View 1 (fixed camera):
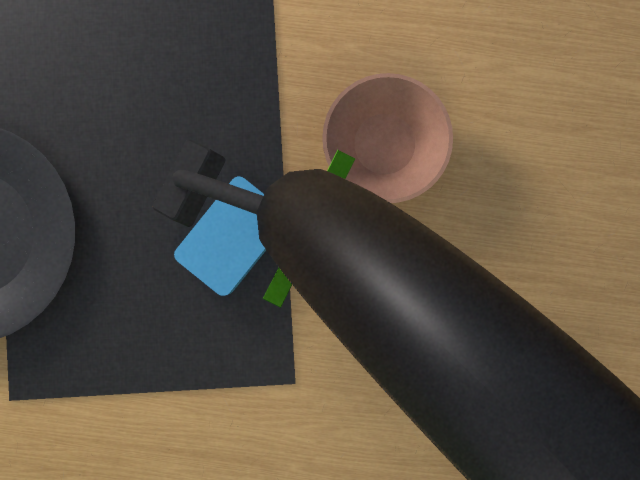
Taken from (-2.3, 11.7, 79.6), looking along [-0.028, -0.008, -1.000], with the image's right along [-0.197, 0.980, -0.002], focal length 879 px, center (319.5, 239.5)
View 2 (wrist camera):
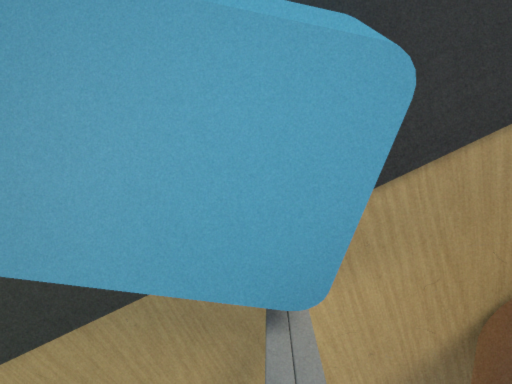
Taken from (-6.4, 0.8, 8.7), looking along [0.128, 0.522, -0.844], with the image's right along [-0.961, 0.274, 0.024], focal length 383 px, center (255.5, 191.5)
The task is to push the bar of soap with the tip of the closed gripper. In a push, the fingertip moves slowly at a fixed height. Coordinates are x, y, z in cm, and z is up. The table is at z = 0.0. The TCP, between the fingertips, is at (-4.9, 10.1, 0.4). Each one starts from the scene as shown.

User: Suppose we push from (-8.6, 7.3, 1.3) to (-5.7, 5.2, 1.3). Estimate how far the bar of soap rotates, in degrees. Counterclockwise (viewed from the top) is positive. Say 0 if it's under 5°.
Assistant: 0

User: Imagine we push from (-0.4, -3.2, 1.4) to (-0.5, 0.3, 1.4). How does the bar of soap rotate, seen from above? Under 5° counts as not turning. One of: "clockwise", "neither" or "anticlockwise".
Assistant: anticlockwise

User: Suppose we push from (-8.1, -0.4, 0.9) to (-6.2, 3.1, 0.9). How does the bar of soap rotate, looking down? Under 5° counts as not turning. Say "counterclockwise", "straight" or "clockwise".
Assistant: clockwise

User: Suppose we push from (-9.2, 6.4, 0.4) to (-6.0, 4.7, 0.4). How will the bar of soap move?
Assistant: It slides along with almost no turn.

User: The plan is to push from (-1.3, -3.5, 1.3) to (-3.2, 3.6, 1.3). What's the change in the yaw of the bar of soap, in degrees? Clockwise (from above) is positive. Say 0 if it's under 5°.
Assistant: -12

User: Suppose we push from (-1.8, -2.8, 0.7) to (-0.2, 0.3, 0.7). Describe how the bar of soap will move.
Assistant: It slides, and turns counterclockwise by about 15° (seen from above).

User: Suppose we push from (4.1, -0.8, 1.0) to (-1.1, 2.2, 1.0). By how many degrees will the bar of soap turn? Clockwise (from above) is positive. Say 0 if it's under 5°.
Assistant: 0

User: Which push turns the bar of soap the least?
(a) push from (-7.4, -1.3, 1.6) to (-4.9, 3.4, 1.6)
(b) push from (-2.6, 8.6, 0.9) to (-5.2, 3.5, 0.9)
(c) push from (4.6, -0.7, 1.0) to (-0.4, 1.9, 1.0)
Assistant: (c)
